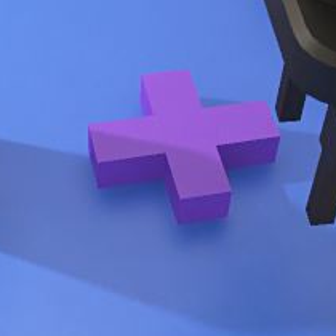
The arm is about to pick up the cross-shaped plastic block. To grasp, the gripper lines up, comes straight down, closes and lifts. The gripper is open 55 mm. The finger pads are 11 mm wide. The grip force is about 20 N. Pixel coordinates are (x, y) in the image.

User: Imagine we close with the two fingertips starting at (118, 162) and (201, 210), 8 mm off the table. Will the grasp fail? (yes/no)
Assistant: yes
